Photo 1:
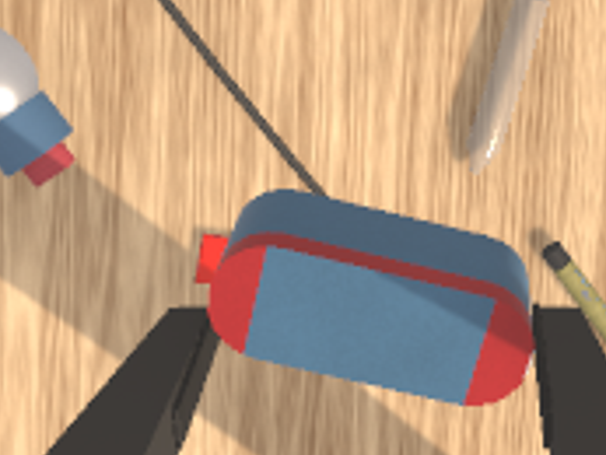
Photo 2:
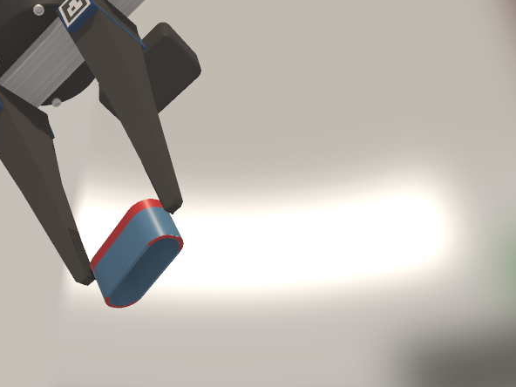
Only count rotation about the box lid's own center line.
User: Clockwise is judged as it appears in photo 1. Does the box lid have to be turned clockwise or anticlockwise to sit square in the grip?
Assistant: anticlockwise
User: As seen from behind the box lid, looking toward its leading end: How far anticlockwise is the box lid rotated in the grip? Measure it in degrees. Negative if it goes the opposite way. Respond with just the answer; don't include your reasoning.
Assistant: -15
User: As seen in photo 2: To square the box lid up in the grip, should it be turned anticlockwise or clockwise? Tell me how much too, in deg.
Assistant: 15° clockwise
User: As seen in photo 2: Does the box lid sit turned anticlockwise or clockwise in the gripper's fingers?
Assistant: anticlockwise
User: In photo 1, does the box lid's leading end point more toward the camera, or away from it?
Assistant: away
